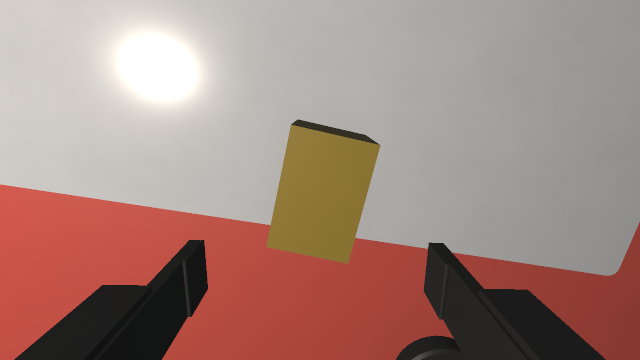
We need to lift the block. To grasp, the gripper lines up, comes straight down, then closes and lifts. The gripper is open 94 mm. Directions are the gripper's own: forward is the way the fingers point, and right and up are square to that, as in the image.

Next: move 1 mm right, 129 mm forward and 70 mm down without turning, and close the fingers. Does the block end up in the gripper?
No

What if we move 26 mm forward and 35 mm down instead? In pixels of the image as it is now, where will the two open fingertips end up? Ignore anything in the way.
(228, 300) and (403, 302)

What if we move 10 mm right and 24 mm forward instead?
(242, 241) and (429, 243)

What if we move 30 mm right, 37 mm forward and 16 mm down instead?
(286, 258) and (455, 260)
